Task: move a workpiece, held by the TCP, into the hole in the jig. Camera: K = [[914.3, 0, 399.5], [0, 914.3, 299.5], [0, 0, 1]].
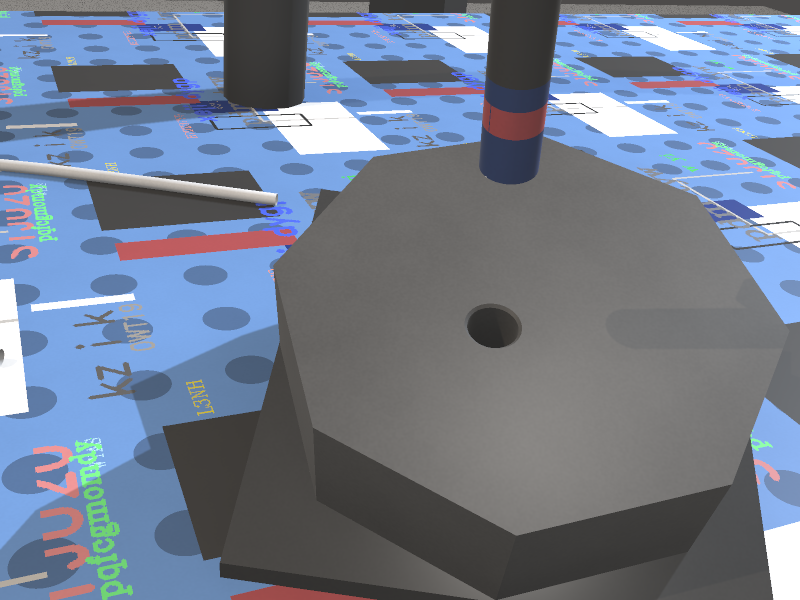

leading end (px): (508, 166)
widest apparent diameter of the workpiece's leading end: 60 px
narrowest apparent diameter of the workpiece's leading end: 36 px
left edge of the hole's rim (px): (467, 320)
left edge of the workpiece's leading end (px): (479, 162)
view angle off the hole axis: 39.6°
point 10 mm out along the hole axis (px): (499, 296)
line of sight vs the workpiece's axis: 53.6°
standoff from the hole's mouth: 44.3 mm
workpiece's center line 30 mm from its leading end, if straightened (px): (534, 25)

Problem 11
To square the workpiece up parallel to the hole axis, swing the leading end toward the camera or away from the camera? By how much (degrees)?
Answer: away, 4.1°

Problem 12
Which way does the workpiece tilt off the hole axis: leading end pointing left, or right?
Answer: right

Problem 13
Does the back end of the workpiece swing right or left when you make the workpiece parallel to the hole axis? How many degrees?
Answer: right, 3.5°

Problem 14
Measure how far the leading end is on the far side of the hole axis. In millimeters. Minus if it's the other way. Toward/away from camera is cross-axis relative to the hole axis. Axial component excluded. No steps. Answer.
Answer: 2.0
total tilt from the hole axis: 5.4°
